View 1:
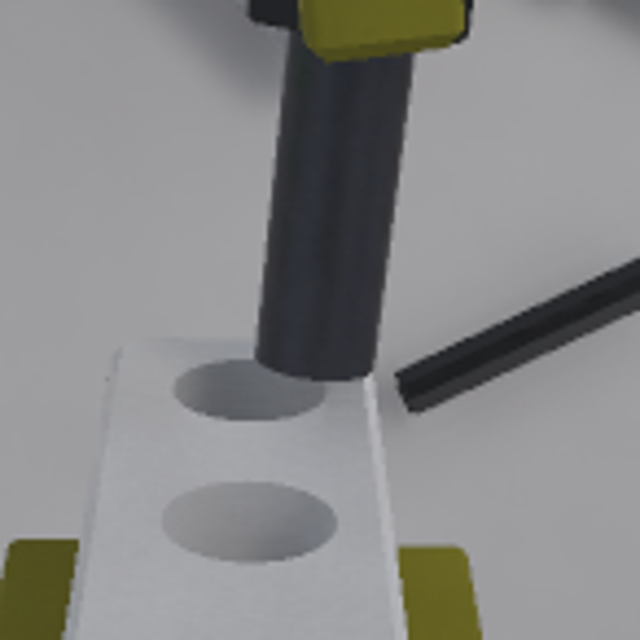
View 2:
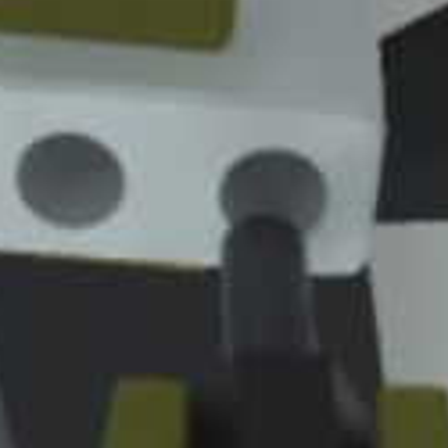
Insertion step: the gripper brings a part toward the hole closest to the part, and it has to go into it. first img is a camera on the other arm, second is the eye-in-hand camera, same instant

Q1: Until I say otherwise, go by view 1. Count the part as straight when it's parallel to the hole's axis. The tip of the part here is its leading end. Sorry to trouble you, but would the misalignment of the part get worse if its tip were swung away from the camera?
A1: No

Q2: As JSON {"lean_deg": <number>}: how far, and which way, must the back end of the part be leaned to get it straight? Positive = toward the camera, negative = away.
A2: {"lean_deg": 4.6}

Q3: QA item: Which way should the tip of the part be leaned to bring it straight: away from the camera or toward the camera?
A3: The tip should be leaned 4.6° away from the camera.

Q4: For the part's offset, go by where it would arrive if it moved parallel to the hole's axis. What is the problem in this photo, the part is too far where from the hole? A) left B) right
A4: B

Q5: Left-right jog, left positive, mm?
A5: 5.0 mm

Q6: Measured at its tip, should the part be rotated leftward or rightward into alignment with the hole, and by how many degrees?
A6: Rightward, 4.5°

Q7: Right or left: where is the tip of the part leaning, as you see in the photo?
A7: left

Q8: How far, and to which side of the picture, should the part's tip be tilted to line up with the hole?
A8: 4.5° to the right

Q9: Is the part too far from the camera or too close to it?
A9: Too close to the camera, by 0.6 mm.

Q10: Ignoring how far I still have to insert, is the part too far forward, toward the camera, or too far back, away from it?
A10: It's too far forward.
